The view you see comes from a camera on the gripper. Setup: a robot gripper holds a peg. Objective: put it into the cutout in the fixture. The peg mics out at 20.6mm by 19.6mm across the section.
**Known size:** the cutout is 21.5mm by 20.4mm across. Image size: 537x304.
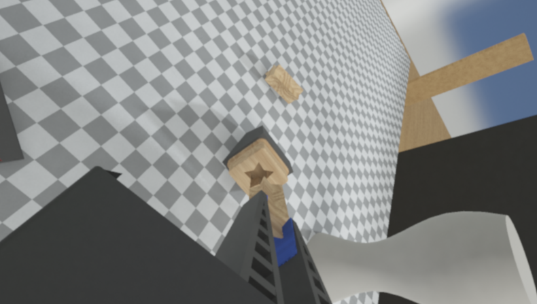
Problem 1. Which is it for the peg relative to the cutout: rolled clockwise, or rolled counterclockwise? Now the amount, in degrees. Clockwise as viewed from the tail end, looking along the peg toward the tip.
Counterclockwise, 7 deg

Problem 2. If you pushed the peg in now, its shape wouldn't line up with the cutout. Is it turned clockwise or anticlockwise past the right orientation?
It's turned anticlockwise past it.

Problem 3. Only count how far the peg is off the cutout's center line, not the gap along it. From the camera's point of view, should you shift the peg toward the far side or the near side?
The far side

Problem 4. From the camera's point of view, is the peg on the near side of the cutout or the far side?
The near side.

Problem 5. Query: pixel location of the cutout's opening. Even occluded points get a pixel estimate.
(258, 176)

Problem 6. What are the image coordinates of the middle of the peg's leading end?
(266, 191)

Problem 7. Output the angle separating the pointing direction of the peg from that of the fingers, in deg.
3 deg

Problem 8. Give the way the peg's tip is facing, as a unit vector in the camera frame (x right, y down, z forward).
[-0.09, -0.33, 0.94]

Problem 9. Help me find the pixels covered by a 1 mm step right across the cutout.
1.4

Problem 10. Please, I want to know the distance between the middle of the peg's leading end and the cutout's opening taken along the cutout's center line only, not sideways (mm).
27.8 mm

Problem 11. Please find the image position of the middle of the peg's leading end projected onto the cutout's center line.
(260, 195)

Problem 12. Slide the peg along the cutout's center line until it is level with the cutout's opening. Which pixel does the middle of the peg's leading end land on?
(264, 172)
